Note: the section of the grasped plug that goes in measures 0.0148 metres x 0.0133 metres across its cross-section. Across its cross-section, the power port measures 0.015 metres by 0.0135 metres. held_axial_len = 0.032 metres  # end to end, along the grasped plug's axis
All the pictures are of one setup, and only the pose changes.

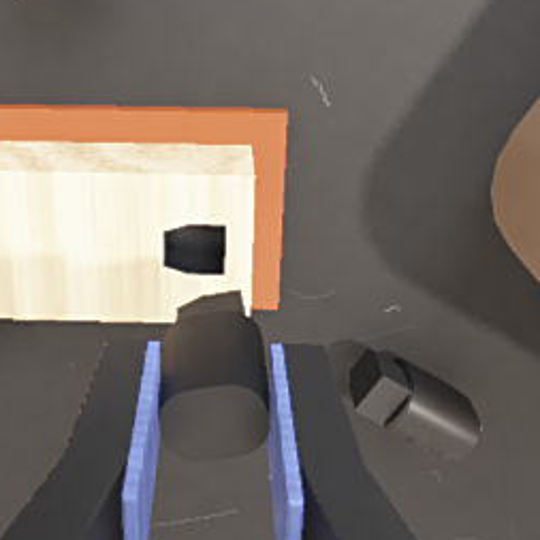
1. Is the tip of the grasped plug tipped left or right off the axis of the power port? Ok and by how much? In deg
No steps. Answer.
Left, 1 deg

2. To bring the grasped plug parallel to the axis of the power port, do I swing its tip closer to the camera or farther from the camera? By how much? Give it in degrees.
0 deg

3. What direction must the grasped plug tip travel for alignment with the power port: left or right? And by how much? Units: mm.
Left, 5.2 mm
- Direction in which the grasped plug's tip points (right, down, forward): [0.02, -0.30, 0.95]

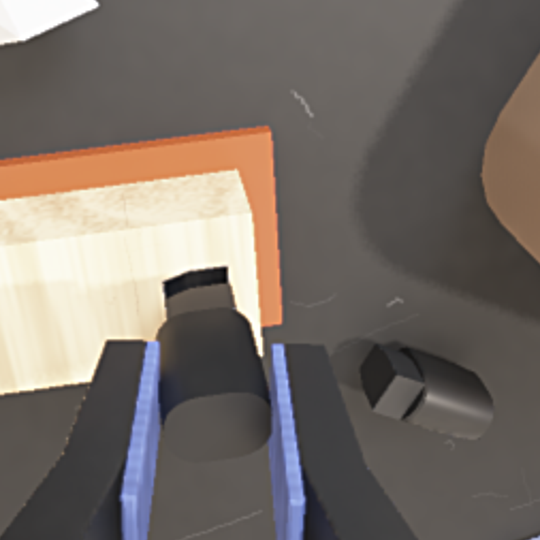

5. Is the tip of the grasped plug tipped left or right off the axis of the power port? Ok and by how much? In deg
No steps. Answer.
0 deg

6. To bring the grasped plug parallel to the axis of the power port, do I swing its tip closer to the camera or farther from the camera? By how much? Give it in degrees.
0 deg

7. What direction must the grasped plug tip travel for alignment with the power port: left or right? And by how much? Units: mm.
0.0 mm
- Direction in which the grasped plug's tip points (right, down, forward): [-0.10, -0.38, 0.92]

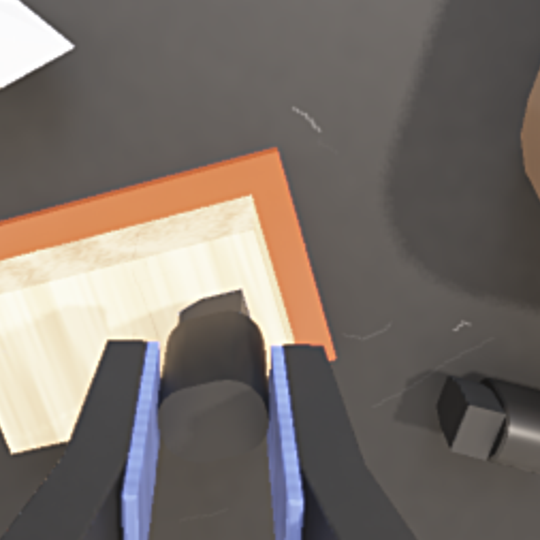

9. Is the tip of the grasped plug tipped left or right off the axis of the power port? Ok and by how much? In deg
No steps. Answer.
0 deg

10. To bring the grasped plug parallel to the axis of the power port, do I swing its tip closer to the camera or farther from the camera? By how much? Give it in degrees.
0 deg

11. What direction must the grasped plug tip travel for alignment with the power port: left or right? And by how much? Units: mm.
0.0 mm
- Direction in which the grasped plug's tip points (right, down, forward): [0.05, -0.25, 0.97]

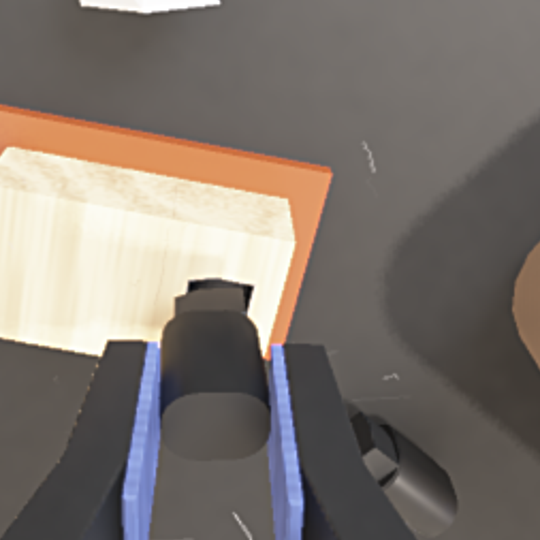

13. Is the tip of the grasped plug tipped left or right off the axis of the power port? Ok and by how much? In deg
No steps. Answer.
Left, 4 deg

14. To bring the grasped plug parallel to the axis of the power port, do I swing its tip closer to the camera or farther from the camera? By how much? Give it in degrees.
Farther, 1 deg

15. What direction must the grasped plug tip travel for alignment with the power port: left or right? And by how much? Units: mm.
Right, 1.9 mm
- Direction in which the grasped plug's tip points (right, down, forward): [-0.03, -0.36, 0.93]
